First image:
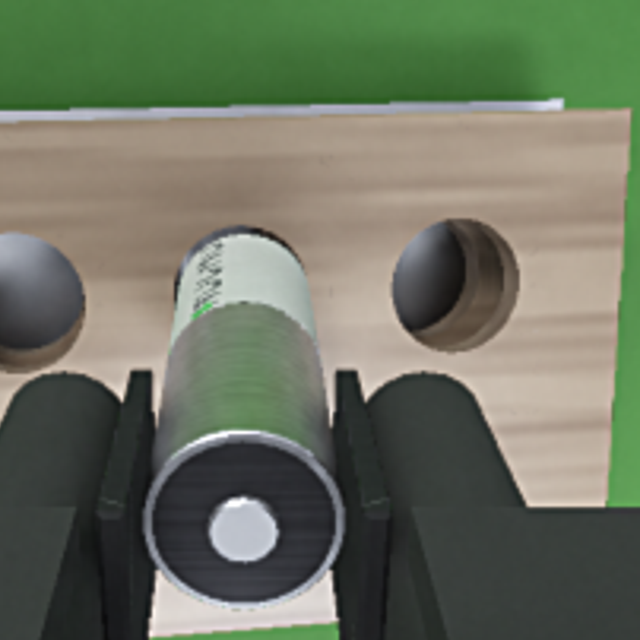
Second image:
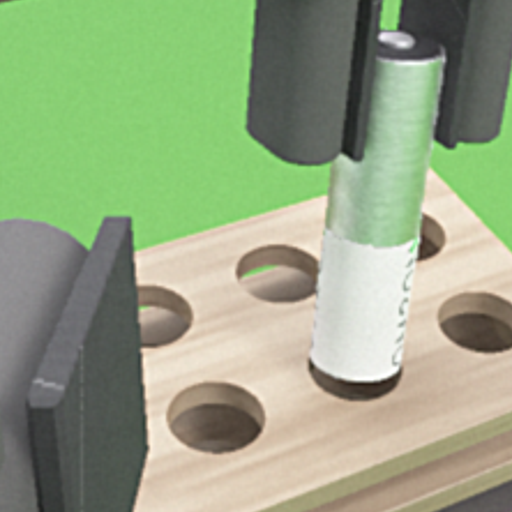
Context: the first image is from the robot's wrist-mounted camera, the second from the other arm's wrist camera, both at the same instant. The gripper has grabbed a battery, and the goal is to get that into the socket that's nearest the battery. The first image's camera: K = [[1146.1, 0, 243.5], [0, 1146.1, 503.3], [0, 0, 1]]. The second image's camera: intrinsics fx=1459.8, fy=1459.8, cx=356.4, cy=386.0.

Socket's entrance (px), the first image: [241, 295]
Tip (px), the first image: [244, 299]
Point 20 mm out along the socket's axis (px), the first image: [264, 311]
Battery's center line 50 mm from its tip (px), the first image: [243, 453]
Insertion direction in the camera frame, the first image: [-0.14, -0.27, 0.95]
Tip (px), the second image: [355, 358]
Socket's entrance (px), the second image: [355, 367]
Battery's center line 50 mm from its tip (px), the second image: [385, 123]
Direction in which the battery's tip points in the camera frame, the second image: [-0.11, 0.85, 0.51]
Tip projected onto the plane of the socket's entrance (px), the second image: [354, 366]
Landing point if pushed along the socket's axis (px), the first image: [241, 297]
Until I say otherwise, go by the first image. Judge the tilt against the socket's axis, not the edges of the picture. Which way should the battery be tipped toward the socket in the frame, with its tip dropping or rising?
dropping
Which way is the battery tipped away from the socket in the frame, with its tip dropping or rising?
rising
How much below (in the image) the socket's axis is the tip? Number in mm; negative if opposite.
0.3
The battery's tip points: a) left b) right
b
